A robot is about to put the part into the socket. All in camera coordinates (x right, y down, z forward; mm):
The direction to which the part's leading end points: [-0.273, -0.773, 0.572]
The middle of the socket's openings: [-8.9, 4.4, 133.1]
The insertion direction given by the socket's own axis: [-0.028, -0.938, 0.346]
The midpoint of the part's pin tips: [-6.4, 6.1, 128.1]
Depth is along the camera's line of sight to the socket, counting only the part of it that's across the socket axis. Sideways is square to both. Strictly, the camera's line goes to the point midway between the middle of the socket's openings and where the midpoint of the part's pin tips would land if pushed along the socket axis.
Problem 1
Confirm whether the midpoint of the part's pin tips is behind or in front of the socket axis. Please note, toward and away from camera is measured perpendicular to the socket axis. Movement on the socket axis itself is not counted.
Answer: In front
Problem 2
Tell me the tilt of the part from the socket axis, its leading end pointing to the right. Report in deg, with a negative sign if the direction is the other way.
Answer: -13.5
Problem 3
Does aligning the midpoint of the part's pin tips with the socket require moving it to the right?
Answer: No
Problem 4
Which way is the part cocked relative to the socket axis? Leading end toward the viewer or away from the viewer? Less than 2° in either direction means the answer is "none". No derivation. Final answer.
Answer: Away
